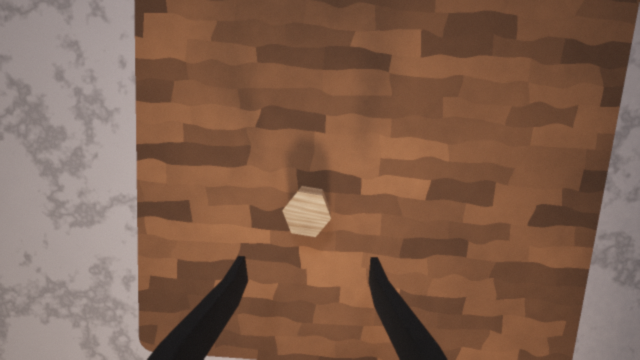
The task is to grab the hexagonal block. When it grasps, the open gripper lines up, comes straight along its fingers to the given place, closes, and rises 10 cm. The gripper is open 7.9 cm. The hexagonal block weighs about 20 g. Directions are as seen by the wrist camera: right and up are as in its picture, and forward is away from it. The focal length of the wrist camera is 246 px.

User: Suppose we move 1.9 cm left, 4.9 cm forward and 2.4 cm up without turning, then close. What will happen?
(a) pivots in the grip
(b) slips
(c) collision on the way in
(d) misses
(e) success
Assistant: e
